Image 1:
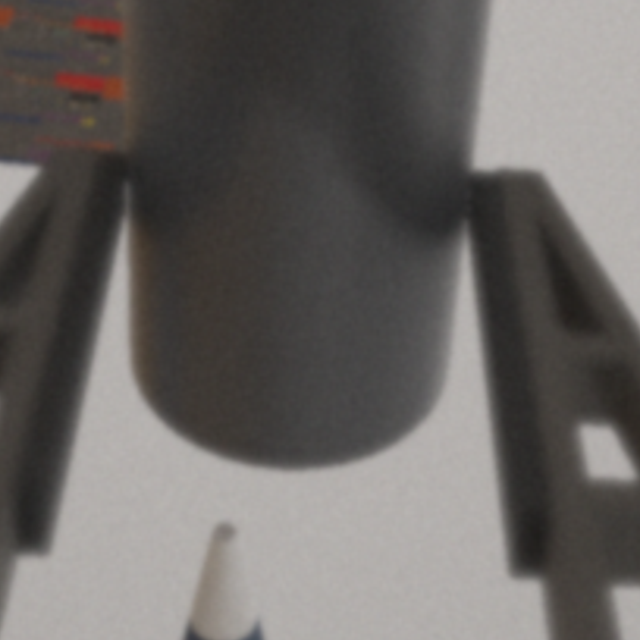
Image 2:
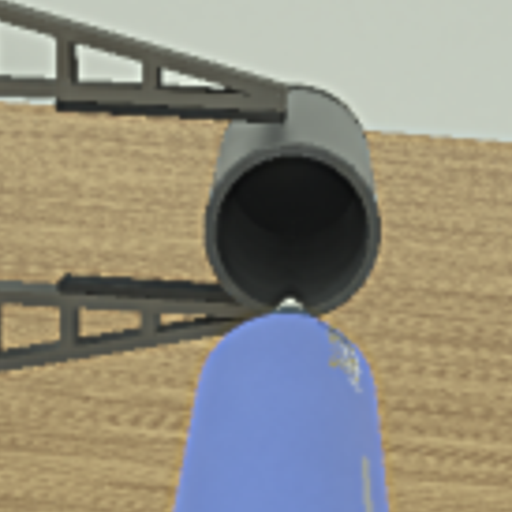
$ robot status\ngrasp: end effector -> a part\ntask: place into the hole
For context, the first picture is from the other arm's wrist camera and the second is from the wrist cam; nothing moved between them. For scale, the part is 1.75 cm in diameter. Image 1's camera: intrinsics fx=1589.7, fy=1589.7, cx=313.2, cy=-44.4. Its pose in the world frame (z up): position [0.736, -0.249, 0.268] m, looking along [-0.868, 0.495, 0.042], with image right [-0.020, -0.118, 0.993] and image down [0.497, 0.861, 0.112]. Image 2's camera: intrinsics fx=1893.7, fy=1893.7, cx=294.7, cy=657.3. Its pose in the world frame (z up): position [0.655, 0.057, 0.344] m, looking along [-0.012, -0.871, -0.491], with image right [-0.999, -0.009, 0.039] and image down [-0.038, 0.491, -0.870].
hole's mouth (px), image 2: (292, 233)
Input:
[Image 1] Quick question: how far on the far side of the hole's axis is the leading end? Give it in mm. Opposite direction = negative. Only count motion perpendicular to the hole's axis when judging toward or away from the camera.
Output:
0.2
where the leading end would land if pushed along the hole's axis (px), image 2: (291, 268)
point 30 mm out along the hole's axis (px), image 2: (290, 295)
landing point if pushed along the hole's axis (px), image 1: (228, 346)
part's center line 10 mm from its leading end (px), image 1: (223, 620)
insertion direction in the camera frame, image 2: [0.01, -0.43, 0.91]
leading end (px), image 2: (290, 306)
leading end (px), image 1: (224, 532)
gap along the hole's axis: 18.7 mm
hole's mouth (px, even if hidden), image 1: (290, 350)
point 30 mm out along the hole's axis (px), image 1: (276, 634)
